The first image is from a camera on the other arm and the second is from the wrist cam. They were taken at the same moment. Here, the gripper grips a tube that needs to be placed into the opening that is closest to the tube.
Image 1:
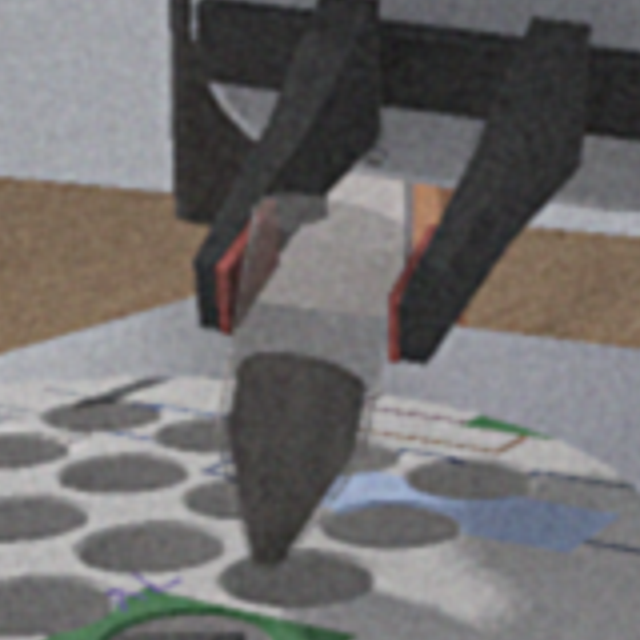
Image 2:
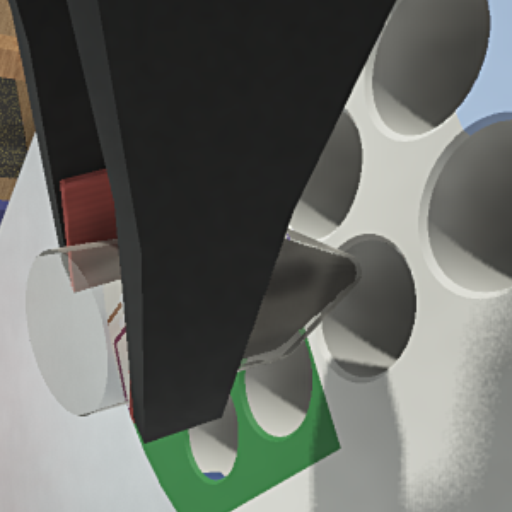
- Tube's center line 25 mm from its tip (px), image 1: (294, 422)
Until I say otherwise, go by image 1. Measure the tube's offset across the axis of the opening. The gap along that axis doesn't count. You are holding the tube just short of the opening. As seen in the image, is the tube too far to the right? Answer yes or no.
No
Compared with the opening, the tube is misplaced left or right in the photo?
Left
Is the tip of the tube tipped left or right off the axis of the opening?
Left
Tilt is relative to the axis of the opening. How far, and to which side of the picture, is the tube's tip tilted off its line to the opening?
12° to the left
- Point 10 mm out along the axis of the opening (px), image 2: (314, 307)
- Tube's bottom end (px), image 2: (348, 270)
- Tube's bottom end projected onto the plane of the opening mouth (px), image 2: (352, 271)
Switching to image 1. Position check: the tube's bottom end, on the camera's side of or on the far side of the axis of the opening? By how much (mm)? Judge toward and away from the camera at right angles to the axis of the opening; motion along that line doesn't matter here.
5 mm to the far side
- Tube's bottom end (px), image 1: (265, 562)
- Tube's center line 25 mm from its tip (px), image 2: (241, 294)
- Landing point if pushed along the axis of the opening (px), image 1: (266, 567)
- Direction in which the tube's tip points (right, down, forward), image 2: [0.83, -0.24, 0.50]
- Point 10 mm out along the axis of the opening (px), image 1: (298, 517)
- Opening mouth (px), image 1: (299, 577)
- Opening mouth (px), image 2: (360, 309)
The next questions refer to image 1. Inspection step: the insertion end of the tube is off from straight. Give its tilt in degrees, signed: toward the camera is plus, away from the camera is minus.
-8°
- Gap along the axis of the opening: 1 mm
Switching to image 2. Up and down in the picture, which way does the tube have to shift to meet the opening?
Down
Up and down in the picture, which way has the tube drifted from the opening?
Up
